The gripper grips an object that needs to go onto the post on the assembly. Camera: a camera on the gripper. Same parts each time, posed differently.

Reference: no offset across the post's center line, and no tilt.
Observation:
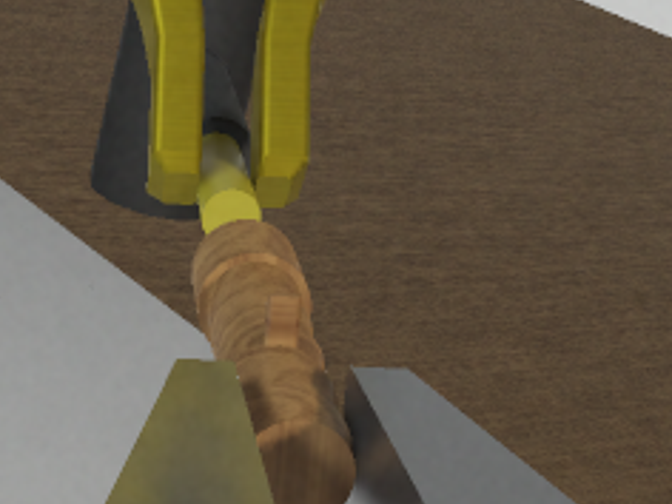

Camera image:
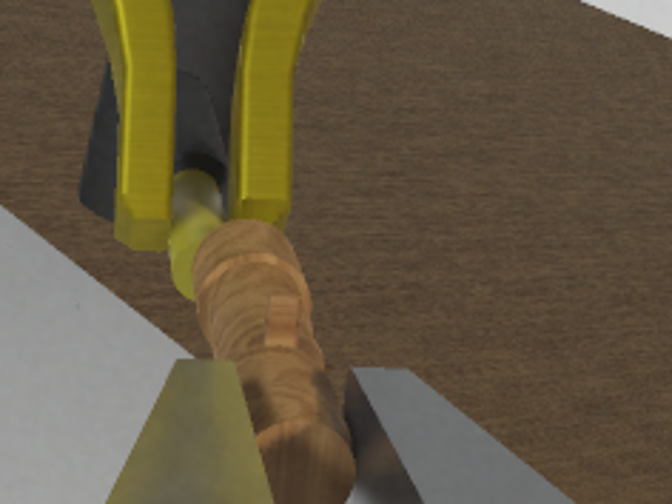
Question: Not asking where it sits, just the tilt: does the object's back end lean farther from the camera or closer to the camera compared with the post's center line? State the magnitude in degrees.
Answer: 0 deg
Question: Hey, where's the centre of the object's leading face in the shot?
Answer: [244, 269]
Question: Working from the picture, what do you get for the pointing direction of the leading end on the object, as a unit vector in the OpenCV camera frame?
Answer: [0.05, -0.34, 0.94]

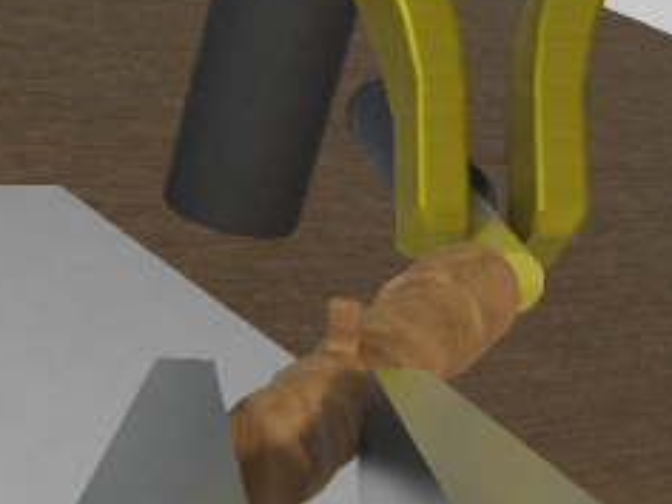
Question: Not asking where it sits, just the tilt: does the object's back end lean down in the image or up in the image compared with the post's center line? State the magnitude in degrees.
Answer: up, 1 deg
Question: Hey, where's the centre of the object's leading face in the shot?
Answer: [466, 293]
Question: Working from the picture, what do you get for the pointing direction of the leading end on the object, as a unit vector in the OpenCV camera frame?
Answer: [0.49, -0.29, 0.83]
